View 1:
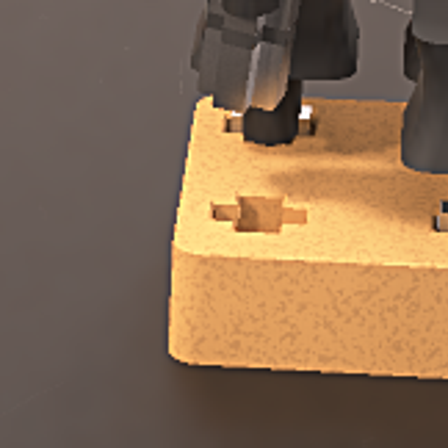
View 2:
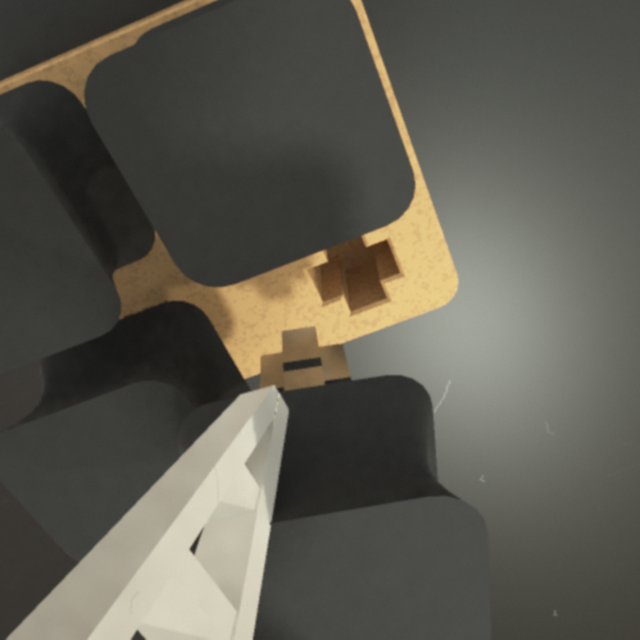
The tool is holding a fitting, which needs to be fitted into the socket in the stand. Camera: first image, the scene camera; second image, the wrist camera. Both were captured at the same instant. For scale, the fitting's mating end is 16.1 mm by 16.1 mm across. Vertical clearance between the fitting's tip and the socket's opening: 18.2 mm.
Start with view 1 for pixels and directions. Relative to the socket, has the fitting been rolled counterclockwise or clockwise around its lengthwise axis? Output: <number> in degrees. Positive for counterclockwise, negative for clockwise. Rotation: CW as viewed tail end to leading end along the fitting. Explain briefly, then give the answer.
Across its leading end, its midline runs from (204, 85) to (277, 104)
Matched to the socket, that would run from (201, 90) to (279, 100)
So it's rolled about 16° clockwise
Answer: -16
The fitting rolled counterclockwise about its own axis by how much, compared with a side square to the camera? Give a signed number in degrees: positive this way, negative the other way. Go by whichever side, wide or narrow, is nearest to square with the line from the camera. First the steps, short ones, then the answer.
Across its leading end, its midline runs from (204, 85) to (277, 104)
Square to the camera, that would run from (201, 90) to (279, 100)
So it's rolled about 15° clockwise
Answer: -15
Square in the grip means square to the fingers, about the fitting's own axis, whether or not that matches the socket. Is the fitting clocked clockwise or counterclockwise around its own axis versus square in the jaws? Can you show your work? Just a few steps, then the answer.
Across its leading end, its midline runs from (204, 85) to (277, 104)
Square in the fingers, that would run from (201, 90) to (279, 99)
So it's rolled about 16° clockwise
Answer: Clockwise
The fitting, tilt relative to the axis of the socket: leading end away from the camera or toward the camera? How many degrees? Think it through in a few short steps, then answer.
If it were straight, the fitting would be seen about 68° from end-on
It's seen about 63° from end-on
Its tail end leans 68 - 63 = 5° toward the camera, so its leading end points away from the camera
Answer: Away, 5°
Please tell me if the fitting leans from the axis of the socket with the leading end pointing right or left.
Left
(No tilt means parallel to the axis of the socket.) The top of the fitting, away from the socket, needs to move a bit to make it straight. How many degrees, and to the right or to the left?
5° to the left
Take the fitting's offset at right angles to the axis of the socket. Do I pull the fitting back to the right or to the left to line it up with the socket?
right
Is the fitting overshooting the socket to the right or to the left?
left
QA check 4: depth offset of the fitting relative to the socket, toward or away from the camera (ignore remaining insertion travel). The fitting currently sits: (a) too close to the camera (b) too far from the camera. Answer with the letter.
b
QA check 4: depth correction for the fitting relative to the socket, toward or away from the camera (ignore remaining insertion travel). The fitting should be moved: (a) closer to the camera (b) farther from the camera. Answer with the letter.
a
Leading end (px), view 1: (240, 95)
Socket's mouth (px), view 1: (260, 212)
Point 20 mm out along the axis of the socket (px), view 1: (266, 115)
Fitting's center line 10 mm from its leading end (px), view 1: (247, 48)
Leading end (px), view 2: (304, 363)
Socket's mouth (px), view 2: (354, 272)
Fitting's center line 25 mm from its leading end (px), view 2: (311, 435)
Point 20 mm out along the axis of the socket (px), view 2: (362, 320)
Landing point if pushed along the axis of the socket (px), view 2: (303, 316)
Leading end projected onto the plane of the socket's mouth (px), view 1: (235, 181)
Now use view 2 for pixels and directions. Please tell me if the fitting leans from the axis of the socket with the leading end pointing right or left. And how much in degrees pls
Left, 3°
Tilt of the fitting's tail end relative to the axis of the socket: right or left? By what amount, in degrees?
Right, 3°
